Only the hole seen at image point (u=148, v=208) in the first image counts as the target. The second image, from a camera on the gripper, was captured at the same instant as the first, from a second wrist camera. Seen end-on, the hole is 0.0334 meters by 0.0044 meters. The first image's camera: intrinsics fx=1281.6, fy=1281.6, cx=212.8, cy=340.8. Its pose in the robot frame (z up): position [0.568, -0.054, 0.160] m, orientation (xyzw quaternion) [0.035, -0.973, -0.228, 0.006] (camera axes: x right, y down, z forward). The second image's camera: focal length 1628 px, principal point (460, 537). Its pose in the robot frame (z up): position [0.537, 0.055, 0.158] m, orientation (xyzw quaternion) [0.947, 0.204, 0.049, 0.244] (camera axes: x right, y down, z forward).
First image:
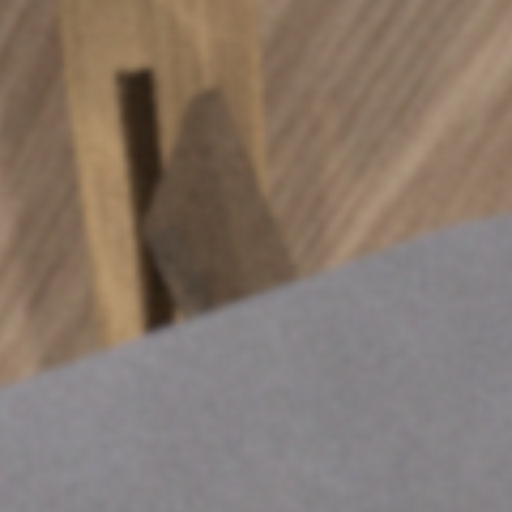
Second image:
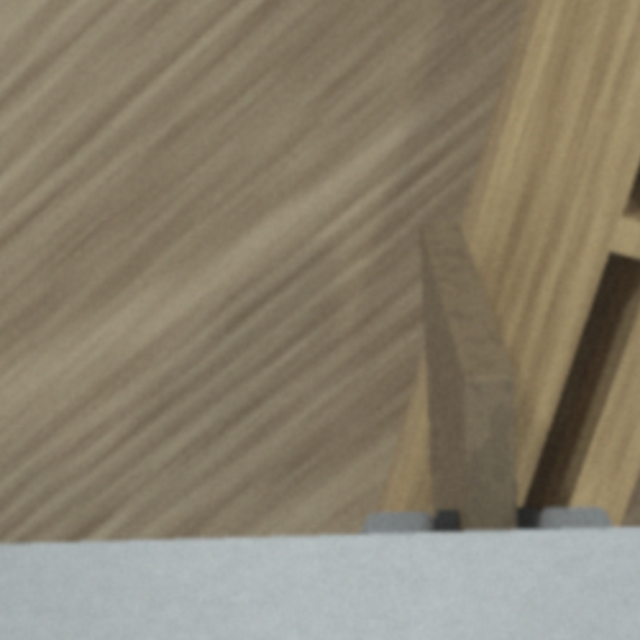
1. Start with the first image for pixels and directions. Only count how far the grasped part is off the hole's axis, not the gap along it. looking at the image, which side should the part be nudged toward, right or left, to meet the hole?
left
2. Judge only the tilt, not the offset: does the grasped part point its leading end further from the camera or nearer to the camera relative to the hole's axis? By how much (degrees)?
nearer, 3°
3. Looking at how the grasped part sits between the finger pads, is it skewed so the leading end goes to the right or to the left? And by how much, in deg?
right, 6°
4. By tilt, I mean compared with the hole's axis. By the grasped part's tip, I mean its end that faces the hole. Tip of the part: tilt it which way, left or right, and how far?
6° to the left
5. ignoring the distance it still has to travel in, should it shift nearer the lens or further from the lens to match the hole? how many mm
further from the lens, 1 mm
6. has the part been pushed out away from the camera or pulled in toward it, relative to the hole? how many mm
pulled in toward the camera, 1 mm
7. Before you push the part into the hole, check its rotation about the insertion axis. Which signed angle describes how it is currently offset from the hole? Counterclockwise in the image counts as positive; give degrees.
+18°
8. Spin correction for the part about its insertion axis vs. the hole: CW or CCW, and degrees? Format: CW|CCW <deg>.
CW 18
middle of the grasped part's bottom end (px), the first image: (258, 217)
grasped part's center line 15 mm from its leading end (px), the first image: (248, 275)
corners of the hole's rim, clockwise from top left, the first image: (114, 71), (153, 68), (179, 334), (144, 336)
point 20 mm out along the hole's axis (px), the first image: (139, 276)
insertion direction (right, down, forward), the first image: [0.00, -0.44, 0.90]
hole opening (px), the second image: (575, 419)
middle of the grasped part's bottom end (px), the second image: (445, 393)
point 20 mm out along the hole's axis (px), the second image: (588, 519)
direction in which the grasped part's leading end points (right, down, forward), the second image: [-0.11, -0.46, 0.88]
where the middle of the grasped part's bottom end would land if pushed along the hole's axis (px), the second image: (446, 378)
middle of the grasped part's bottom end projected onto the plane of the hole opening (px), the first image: (257, 206)
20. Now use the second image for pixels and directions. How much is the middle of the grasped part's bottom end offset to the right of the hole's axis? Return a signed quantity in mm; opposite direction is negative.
-12
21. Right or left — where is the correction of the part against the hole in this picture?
Right
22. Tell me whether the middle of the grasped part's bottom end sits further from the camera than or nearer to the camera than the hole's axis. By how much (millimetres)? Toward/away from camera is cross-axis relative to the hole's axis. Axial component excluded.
nearer, 5 mm
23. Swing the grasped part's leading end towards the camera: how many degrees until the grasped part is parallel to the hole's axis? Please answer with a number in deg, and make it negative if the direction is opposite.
1
